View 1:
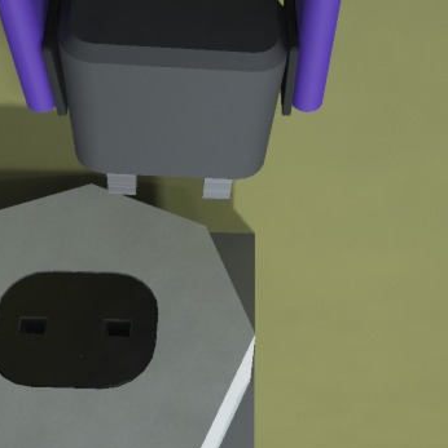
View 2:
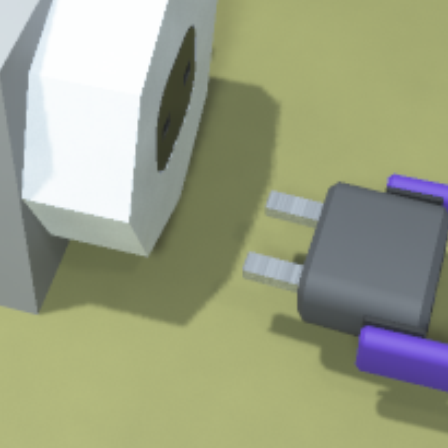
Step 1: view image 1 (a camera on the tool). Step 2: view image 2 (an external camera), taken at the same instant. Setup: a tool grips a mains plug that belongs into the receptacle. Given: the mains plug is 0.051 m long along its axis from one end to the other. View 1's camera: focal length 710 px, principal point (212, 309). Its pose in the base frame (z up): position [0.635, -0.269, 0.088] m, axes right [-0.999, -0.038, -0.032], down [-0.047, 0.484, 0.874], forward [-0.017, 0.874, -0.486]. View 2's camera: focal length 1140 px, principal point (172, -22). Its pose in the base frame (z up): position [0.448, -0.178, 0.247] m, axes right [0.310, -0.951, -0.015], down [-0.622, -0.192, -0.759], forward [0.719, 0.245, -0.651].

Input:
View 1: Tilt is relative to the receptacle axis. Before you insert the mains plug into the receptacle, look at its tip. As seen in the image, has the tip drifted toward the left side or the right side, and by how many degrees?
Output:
The left side, 4 degrees
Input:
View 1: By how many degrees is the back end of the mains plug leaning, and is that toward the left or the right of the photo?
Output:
4°, toward the right.
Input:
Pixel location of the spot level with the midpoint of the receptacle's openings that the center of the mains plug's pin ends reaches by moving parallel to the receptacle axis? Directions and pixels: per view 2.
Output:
(154, 210)
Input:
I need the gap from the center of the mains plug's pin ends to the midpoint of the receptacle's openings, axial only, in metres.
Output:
0.0301 m
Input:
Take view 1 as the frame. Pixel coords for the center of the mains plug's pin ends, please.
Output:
(169, 190)
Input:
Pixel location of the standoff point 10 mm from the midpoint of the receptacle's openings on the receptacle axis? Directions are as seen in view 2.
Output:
(210, 104)
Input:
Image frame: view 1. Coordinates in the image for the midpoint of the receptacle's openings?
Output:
(74, 326)
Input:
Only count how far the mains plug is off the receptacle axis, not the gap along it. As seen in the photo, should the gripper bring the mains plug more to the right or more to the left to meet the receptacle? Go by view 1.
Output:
It should bring it more to the left.
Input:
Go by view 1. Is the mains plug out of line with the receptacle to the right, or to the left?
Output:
right
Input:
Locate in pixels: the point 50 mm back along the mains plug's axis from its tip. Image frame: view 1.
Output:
(175, 19)
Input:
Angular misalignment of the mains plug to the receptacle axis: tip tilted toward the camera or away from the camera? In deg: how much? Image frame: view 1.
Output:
Away, 3 degrees
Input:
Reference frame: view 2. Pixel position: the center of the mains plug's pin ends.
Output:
(256, 232)
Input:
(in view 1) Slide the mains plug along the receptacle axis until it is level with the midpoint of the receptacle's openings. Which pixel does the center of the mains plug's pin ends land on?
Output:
(175, 260)
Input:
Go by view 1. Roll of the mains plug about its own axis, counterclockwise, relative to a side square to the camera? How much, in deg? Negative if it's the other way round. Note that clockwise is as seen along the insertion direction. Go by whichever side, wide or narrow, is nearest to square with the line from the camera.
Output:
0
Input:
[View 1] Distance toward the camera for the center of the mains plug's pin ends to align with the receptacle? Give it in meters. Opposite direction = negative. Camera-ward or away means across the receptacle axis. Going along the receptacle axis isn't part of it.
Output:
0.0142
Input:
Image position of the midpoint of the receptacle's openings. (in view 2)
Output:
(177, 98)
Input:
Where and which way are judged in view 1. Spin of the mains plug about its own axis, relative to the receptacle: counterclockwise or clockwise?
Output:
Counterclockwise
